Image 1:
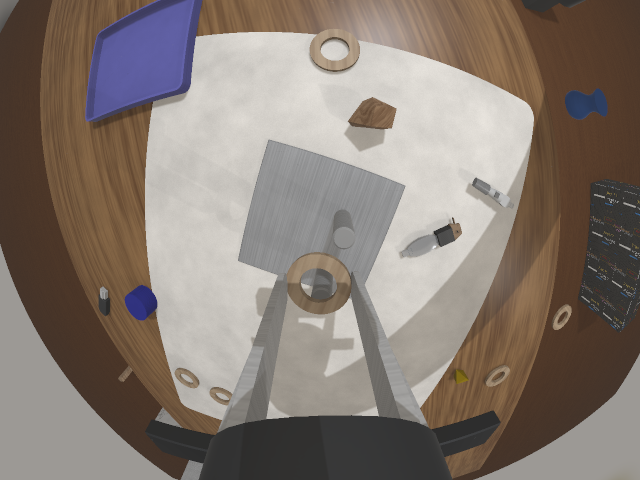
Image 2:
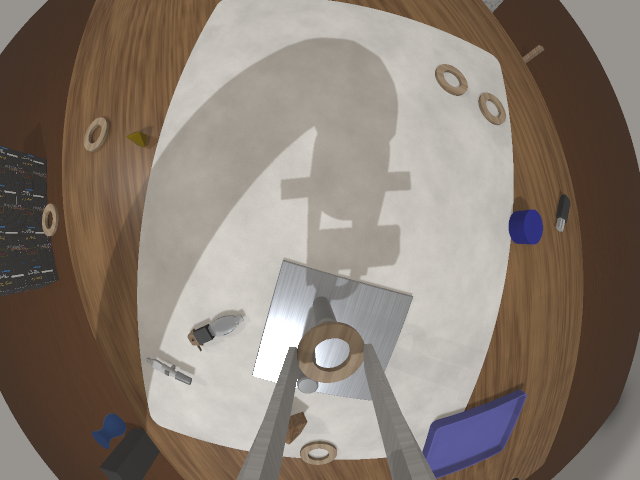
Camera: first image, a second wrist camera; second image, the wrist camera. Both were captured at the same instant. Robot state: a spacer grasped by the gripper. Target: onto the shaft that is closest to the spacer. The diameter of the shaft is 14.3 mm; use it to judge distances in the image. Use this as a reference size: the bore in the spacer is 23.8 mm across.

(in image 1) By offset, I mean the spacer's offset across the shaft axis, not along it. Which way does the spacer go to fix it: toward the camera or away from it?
Away from the camera, 13 mm.

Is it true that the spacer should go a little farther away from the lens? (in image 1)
Yes

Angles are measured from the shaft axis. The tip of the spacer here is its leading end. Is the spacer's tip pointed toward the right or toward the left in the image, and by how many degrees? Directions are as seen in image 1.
Toward the right, 6°

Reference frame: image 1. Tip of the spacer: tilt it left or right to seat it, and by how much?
Left by 6°

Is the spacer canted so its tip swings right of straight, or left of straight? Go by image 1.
Right

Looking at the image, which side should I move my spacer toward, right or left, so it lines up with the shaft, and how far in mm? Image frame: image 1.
Right, 3 mm
